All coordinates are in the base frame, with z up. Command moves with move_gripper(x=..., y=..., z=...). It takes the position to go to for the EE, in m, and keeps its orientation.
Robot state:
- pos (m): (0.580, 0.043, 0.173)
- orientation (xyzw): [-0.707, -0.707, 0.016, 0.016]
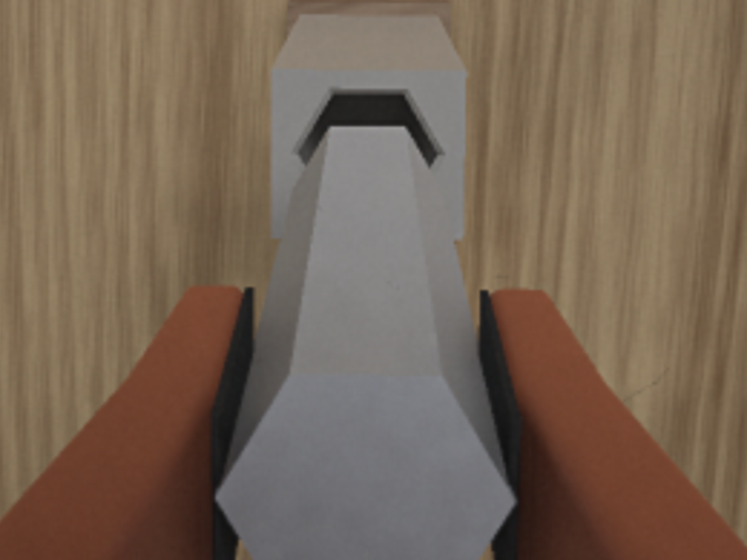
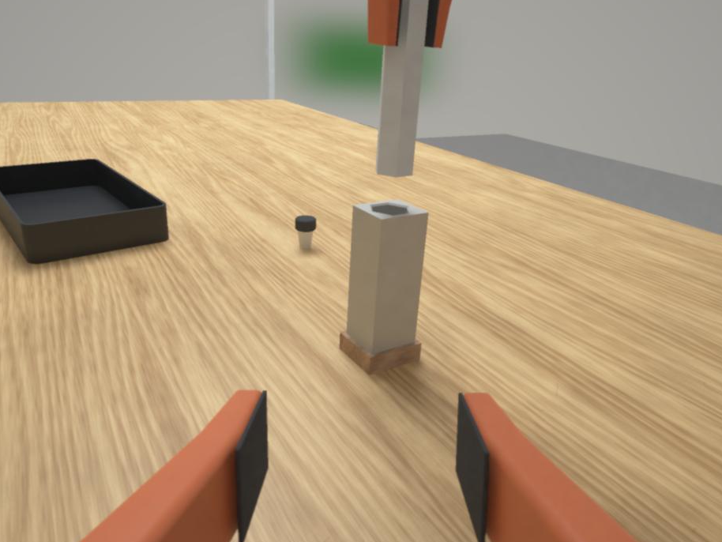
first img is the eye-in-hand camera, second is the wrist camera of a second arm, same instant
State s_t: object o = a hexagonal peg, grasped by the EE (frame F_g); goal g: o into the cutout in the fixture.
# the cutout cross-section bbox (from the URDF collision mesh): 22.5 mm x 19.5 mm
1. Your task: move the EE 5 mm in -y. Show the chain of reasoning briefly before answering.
Now at (0.580, 0.043, 0.173)
Move by (0.000, -0.005, 0.000)
x: 0.580 + 0.000 = 0.580
y: 0.043 - 0.005 = 0.038
z: 0.173 + 0.000 = 0.173
=> move_gripper(x=0.580, y=0.038, z=0.173)
